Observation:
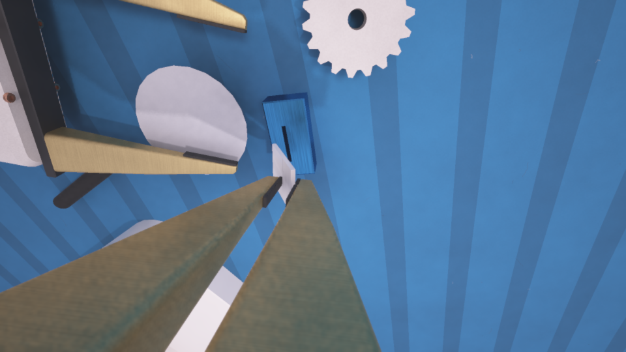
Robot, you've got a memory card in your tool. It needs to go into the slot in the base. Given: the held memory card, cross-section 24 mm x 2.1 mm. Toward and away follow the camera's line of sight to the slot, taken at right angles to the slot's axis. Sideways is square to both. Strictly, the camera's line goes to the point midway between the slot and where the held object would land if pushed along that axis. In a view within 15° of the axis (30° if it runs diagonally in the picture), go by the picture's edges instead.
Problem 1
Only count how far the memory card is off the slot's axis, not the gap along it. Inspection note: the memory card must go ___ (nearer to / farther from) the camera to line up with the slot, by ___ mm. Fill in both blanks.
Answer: Nearer to, 3.4 mm
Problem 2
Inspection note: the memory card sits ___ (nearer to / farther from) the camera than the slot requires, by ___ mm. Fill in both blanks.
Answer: Farther from, 3.4 mm
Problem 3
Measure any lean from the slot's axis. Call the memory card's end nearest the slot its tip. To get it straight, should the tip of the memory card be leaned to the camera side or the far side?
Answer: Lean it 14° to the camera side.
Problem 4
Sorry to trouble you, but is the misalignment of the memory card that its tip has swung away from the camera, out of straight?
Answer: Yes
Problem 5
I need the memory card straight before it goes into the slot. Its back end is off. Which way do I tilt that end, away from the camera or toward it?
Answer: Away from the camera.
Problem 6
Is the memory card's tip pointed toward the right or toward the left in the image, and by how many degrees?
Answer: Toward the left, 25°
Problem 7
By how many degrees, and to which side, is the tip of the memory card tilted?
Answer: 25° to the left
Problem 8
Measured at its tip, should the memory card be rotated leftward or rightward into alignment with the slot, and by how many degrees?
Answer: Rightward, 25°
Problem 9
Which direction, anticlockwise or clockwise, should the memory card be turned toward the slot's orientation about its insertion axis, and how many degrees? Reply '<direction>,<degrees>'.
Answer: anticlockwise,10
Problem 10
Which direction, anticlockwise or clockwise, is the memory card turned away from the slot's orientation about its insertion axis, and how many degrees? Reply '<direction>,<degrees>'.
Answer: clockwise,10
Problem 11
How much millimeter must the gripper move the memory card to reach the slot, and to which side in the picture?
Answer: 1.8 mm to the right
